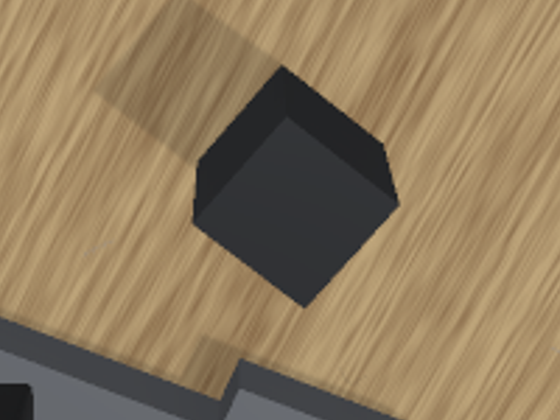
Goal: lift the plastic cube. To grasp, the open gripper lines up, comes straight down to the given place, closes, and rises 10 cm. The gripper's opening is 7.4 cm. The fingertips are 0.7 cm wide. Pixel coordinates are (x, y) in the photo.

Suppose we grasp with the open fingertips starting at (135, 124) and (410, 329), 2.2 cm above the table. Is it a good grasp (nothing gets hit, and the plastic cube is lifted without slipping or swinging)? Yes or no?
Yes
